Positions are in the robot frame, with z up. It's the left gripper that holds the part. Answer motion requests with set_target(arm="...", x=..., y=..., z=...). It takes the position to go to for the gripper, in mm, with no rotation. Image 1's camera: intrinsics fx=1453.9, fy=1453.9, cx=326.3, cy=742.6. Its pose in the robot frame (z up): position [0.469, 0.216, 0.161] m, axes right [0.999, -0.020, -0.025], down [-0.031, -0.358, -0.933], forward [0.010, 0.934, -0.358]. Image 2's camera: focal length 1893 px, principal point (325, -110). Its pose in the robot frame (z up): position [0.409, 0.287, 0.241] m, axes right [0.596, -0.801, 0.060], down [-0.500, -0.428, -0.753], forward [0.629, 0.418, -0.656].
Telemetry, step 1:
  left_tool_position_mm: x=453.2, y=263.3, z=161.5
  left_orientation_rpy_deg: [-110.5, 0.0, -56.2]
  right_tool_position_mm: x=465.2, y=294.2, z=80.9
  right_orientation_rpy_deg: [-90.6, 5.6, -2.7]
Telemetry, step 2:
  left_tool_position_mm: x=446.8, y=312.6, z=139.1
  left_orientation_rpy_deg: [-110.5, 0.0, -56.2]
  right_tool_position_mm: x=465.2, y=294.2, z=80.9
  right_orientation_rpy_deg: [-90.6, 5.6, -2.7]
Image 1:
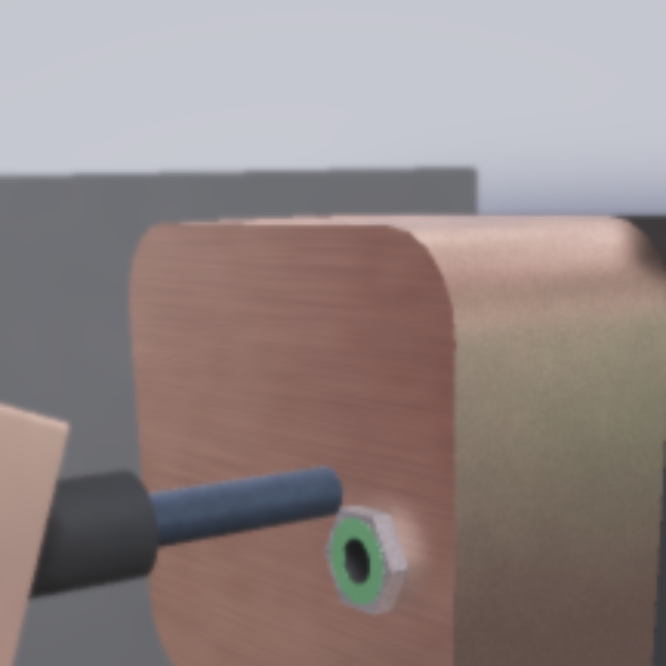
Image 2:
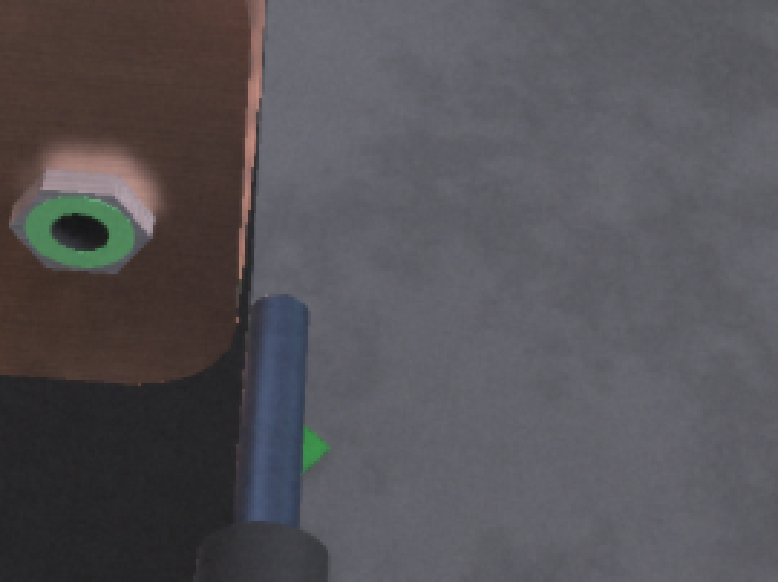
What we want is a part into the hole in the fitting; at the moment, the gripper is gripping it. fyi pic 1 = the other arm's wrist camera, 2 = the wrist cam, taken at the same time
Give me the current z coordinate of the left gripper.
139.1
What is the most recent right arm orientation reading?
[-90.6, 5.6, -2.7]
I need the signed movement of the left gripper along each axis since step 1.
x=-6.4, y=49.3, z=-22.4
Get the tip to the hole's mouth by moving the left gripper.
set_target(arm="left", x=449.2, y=332.8, z=128.3)
